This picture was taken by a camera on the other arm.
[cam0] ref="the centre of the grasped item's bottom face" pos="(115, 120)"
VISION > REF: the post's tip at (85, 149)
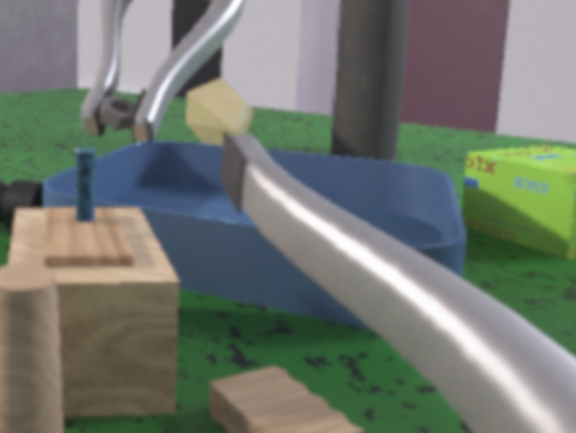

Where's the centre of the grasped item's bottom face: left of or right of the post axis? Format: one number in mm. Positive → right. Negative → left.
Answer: +11.2
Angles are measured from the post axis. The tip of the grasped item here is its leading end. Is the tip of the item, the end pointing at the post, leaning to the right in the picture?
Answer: No
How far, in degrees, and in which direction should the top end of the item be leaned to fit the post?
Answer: 15° to the left
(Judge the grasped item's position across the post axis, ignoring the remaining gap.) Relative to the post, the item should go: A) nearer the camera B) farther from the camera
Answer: A
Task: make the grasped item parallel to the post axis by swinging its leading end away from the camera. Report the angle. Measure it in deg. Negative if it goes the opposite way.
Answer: -27
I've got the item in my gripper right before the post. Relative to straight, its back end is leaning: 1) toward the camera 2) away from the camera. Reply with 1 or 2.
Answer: 1
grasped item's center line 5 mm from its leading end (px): (118, 109)
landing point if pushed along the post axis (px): (115, 140)
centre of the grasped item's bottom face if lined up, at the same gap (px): (85, 127)
